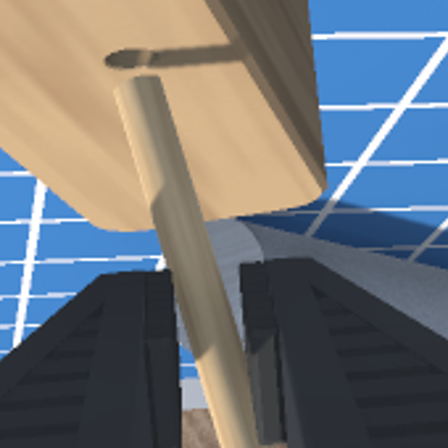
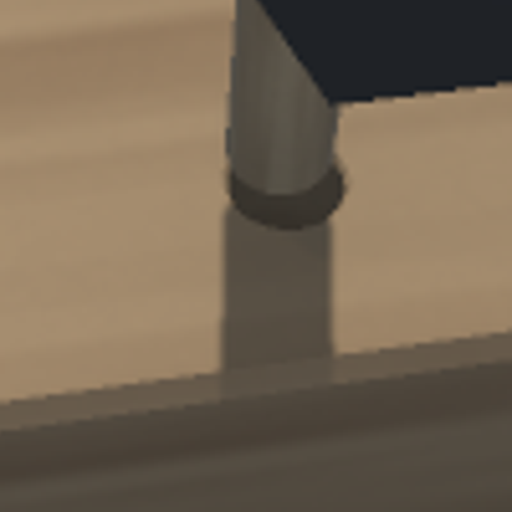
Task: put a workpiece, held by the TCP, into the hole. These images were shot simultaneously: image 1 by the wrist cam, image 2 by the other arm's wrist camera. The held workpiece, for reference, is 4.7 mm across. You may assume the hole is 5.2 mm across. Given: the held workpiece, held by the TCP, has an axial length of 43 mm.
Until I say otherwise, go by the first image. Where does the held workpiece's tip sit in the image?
(137, 85)
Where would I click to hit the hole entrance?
(132, 59)
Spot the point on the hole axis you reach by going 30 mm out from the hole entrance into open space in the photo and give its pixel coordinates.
(154, 361)
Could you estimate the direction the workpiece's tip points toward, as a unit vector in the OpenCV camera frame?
[-0.29, -0.93, 0.23]
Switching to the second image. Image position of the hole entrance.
(286, 181)
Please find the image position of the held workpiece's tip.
(279, 147)
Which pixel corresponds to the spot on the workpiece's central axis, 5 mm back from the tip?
(286, 86)
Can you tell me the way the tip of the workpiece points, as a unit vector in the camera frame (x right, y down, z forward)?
[0.03, 0.43, 0.90]
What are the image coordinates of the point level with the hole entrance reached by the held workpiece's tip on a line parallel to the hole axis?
(275, 185)
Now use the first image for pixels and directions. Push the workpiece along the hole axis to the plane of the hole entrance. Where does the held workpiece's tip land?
(135, 61)
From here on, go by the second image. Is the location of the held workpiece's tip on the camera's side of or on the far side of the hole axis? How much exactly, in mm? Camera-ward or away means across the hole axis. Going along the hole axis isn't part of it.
0.3 mm to the camera's side
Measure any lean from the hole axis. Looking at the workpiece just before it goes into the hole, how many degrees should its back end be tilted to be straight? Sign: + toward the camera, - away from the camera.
-12°
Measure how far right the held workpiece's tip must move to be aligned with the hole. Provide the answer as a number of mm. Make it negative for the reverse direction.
0.4
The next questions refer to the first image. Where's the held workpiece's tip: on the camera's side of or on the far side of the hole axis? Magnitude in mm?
0.4 mm to the far side
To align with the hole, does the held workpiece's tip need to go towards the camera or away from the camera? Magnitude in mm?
0.4 mm towards
